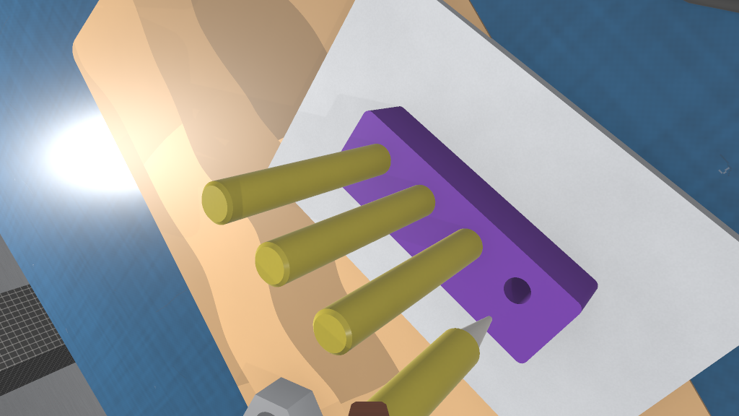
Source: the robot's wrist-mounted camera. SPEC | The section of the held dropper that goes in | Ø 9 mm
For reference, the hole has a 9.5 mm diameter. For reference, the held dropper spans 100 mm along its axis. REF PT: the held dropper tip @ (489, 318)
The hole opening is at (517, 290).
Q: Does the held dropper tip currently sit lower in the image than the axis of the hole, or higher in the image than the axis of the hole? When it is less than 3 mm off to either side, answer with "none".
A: none

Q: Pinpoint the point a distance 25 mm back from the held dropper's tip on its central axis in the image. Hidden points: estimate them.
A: (453, 354)

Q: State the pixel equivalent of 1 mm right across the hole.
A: 2.9

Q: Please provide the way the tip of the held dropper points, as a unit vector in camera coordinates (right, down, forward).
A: [0.55, -0.22, 0.80]

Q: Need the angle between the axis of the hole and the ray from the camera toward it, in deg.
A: 29

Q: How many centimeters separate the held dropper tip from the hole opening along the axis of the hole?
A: 2.5 cm

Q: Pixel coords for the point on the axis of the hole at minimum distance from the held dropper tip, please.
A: (489, 318)

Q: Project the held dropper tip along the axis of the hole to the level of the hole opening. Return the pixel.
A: (517, 291)

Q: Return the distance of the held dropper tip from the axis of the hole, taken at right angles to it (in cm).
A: 0.0
